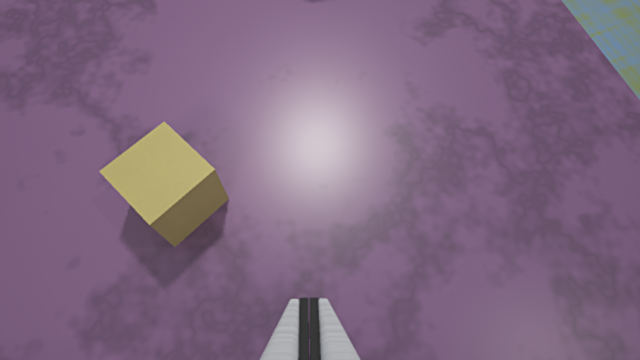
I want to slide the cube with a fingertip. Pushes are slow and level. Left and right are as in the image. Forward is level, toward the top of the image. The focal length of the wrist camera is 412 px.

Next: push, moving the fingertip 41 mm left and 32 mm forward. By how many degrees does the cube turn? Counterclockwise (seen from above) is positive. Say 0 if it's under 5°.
-25
